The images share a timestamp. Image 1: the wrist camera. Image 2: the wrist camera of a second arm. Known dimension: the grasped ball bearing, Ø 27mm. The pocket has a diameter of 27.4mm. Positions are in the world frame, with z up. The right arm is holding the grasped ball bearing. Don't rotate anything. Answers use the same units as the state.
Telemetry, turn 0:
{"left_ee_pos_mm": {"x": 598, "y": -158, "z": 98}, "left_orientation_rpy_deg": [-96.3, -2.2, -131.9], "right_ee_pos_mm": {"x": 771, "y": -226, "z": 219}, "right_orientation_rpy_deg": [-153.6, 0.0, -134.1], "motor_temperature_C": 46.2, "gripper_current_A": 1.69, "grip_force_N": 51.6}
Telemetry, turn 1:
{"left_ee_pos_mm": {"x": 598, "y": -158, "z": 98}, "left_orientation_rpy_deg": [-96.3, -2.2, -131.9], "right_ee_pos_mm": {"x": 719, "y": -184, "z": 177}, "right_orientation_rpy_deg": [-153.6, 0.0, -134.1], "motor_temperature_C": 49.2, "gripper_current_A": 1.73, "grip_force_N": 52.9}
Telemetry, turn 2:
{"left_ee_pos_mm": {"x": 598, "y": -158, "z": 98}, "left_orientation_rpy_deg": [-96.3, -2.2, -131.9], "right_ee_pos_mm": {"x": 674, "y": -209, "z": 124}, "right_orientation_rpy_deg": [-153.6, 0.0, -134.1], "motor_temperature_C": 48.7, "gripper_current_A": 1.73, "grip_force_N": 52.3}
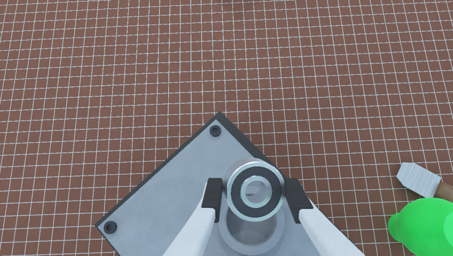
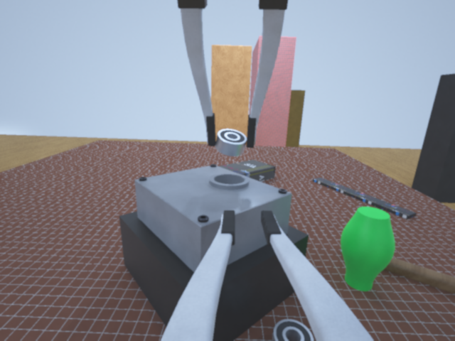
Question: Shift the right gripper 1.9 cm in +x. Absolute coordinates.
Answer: {"x": 693, "y": -209, "z": 124}
